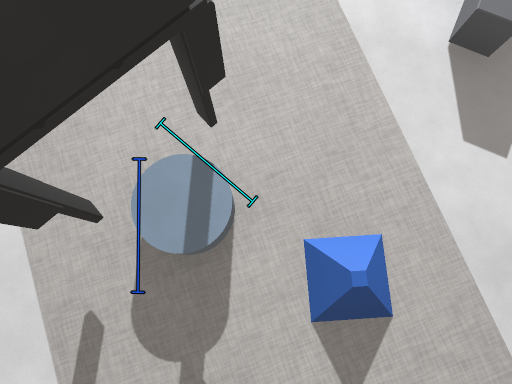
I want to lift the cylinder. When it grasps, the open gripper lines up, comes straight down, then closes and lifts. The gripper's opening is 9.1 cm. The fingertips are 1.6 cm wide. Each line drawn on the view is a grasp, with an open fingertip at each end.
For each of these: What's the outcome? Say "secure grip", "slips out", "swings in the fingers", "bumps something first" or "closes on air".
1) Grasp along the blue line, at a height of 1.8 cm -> slips out
